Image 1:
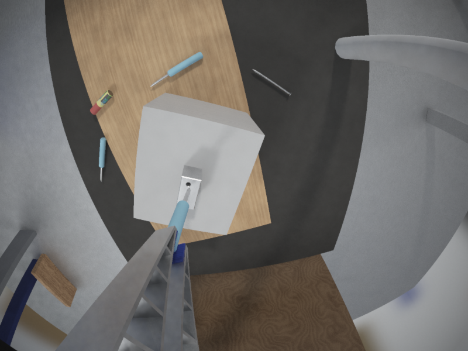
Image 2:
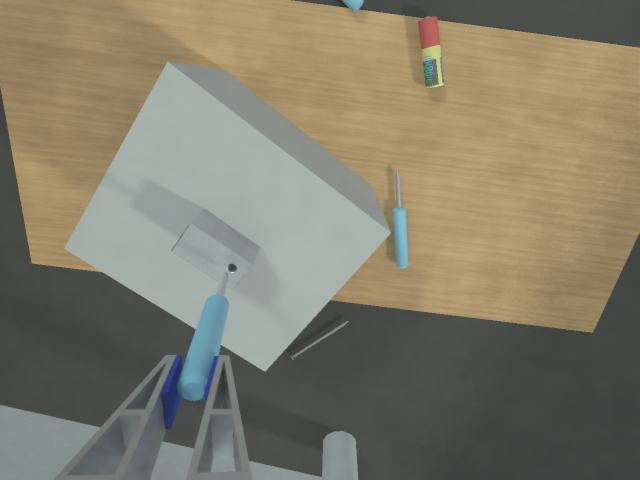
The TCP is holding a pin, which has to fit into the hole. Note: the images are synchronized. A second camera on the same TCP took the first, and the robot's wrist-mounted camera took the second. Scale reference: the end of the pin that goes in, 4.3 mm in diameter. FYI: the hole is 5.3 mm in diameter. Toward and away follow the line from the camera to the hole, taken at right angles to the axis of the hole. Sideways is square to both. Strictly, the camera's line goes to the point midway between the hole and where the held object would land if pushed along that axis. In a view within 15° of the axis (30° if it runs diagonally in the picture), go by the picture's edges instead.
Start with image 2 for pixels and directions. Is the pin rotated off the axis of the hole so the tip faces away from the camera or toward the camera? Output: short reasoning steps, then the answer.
If it were straight, the pin would be seen about 31° from end-on
It's seen about 25° from end-on
Its rear end leans 31 - 25 = 6° toward the camera, so its tip points away from the camera
Answer: Away
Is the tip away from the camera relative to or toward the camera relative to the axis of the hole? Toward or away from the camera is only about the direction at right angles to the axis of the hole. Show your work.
Image 2: tip at (226, 272), hole at (231, 268)
Image 1: tip at (189, 187), hole at (188, 184)
Let g be the gap along the axis, d the offset away from image 2's camera, and s the offset to the right in image 2
s ≈ -1.6 mm
In image 2 it looks 3.3 mm out along the axis: 0.5 g + 0.87 d + 0.01 s = 3.3
In image 1 it looks 2.0 mm across the axis (right is positive): 1.0 d - 0.06 s = 2.0
Solving: g = 3.3 mm, d = 1.9 mm
Answer: Away
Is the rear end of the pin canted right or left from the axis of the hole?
Right
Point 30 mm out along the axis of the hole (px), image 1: (186, 201)
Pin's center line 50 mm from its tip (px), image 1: (180, 213)
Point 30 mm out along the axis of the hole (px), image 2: (217, 294)
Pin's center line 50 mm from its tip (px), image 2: (213, 318)
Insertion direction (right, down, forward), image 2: [0.03, -0.37, 0.93]
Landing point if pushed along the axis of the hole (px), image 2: (227, 269)
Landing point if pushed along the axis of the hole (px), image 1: (189, 186)
